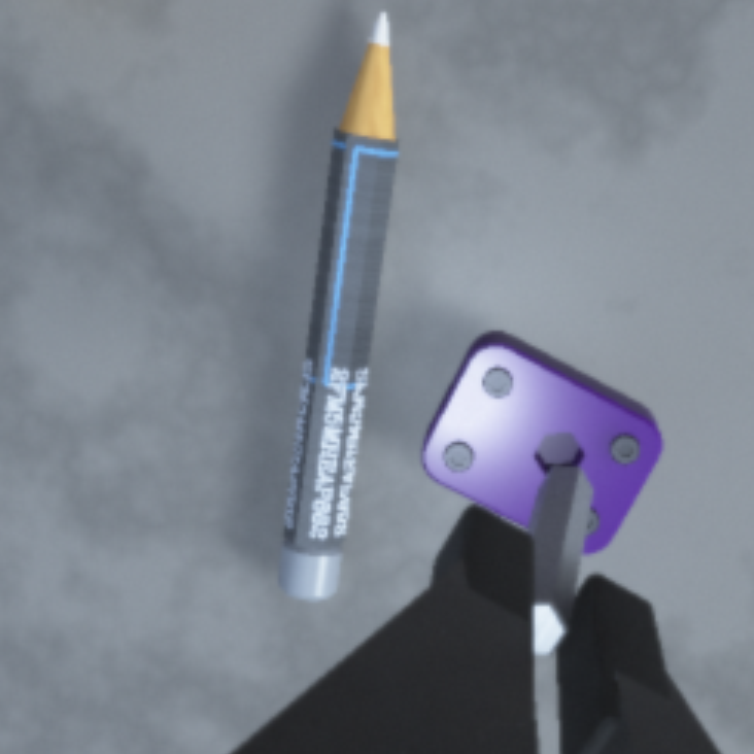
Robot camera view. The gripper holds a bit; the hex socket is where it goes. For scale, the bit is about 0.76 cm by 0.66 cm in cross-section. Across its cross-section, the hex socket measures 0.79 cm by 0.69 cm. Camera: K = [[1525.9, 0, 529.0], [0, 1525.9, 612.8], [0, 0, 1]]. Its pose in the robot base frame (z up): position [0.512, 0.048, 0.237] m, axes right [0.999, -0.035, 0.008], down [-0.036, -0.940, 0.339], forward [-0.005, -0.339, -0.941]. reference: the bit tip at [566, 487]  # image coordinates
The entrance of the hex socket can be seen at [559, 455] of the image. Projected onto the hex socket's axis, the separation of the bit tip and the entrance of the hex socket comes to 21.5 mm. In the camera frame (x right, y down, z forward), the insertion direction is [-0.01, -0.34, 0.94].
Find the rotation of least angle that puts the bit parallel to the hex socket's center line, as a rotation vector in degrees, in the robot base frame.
[-3, 6, 0]
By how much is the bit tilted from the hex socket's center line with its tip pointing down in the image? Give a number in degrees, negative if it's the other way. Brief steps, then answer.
Tip at [566, 487]
30 mm back along its center line: [548, 566]
If it were straight, that would be at [573, 553]
The difference has a component of 13.2 px down in the image
At about 7.96 px/mm, that's 13.2 / 7.96 = 1.7 mm
Its tail end leans asin(1.7 / 30) = 3° that way, so its tip points up in the image
Final answer: -3
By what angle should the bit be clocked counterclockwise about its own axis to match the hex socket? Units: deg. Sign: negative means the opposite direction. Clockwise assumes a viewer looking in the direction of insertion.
3
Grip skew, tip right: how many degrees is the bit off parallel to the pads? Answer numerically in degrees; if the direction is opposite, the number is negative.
3
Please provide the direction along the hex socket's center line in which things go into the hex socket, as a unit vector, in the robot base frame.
[0.00, 0.00, -1.00]
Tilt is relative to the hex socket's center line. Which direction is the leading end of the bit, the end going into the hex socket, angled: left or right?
right
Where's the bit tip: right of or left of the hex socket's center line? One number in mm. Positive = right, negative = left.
0.4
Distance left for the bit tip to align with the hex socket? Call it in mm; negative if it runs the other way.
0.4
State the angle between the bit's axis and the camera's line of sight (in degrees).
19
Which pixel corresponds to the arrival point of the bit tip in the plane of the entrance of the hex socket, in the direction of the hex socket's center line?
[561, 450]
